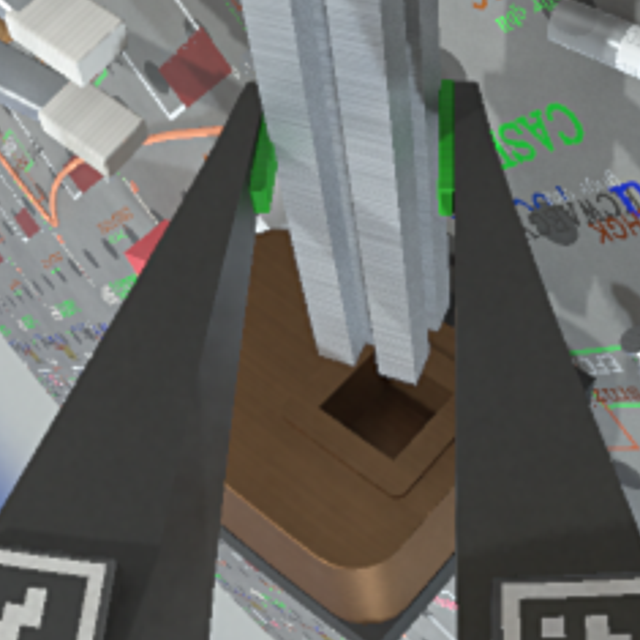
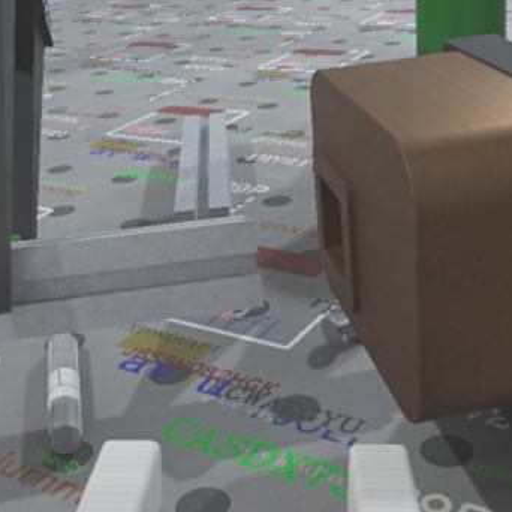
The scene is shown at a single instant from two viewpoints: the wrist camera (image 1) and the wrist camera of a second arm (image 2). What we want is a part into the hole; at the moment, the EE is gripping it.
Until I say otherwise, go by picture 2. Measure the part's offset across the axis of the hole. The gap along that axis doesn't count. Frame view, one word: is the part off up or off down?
down

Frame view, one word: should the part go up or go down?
up

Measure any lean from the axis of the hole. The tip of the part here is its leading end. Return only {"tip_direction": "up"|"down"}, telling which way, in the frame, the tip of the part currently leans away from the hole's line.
{"tip_direction": "down"}

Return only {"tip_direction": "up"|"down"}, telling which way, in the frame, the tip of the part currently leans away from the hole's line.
{"tip_direction": "down"}

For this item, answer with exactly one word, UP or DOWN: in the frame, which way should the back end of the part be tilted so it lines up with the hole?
DOWN
